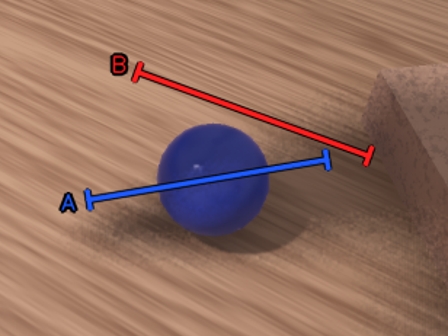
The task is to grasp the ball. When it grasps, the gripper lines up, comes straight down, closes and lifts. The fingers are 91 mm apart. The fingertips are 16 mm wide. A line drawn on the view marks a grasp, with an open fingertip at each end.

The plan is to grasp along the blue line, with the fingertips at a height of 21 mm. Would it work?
Yes
